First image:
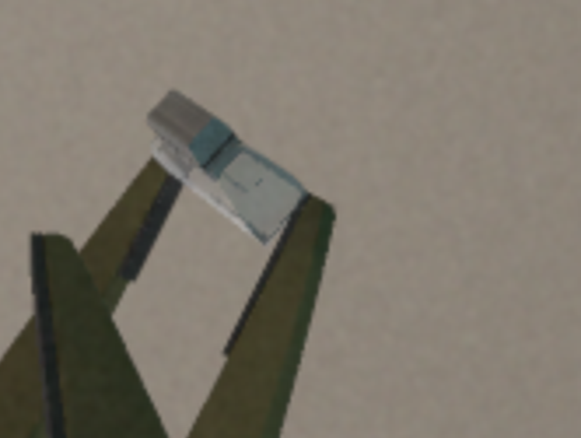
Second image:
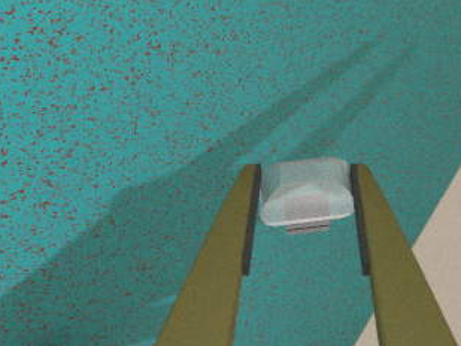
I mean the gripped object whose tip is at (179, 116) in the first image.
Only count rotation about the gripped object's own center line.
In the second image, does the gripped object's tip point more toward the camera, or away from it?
Away

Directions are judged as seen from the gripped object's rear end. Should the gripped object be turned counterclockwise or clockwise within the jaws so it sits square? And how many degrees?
Clockwise, 7 degrees
